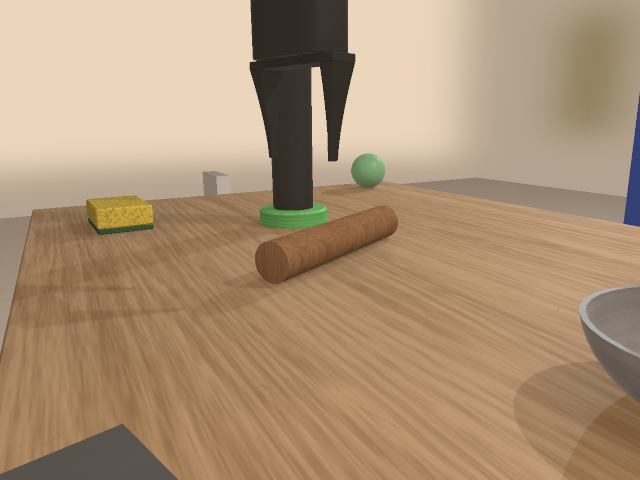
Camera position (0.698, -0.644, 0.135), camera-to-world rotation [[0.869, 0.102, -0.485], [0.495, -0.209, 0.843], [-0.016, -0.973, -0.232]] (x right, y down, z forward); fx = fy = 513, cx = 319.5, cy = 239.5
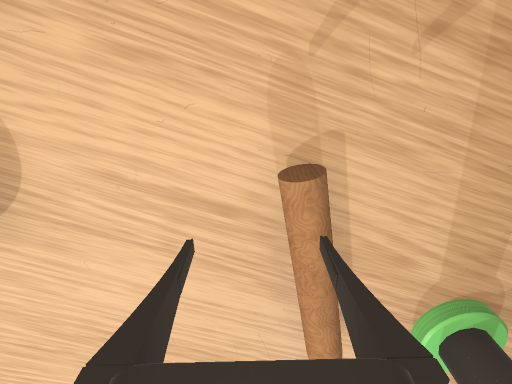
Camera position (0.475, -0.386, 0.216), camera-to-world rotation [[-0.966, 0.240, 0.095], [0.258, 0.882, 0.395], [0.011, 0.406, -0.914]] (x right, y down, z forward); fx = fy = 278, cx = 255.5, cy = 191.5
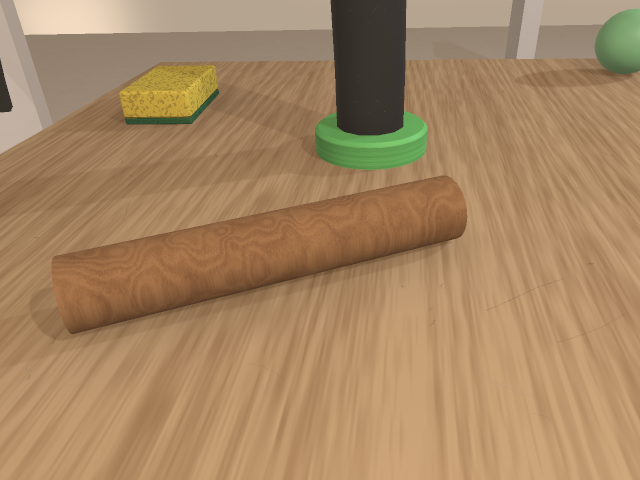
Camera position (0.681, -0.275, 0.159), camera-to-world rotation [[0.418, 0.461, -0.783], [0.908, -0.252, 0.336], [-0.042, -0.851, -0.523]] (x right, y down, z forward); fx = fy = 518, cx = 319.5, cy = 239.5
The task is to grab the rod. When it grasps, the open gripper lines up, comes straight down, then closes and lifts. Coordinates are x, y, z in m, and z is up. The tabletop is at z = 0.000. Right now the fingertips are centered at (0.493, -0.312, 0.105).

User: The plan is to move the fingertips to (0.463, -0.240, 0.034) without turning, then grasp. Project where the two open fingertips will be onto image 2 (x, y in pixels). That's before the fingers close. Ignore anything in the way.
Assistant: (277, 257) and (351, 255)

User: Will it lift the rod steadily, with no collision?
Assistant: No.

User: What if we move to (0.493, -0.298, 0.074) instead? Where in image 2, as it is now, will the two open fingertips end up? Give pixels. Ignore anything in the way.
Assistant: (212, 233) and (312, 231)
